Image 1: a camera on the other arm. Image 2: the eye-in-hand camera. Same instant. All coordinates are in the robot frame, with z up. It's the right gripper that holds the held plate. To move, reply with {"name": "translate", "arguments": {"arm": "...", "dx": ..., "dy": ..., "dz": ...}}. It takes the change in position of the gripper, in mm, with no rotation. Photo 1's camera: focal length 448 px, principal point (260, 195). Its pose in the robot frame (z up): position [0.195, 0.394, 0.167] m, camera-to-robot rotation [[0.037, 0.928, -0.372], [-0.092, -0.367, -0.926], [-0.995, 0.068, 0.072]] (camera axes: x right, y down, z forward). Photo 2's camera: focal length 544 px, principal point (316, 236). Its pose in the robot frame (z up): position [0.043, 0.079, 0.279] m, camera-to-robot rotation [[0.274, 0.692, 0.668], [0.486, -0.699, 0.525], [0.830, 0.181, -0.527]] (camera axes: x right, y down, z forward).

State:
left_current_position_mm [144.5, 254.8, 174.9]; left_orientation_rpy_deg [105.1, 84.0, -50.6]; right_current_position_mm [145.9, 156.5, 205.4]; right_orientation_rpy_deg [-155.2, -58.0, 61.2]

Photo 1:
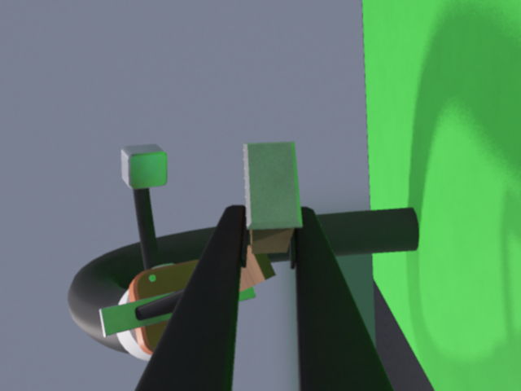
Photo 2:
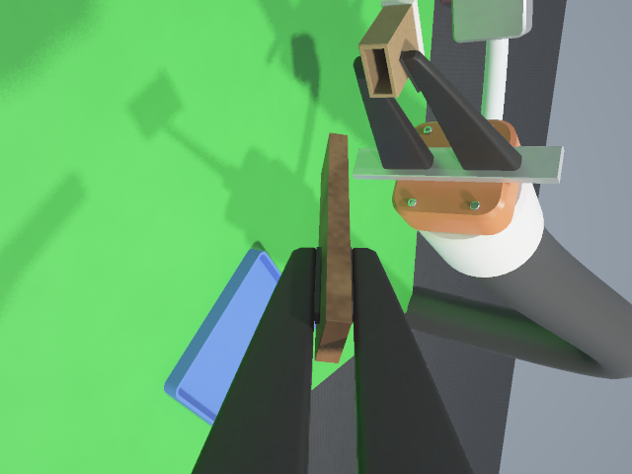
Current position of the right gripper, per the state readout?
[145.9, 156.5, 205.4]

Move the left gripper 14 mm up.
{"name": "translate", "arguments": {"arm": "left", "dx": 0.0, "dy": 0.0, "dz": 14.0}}
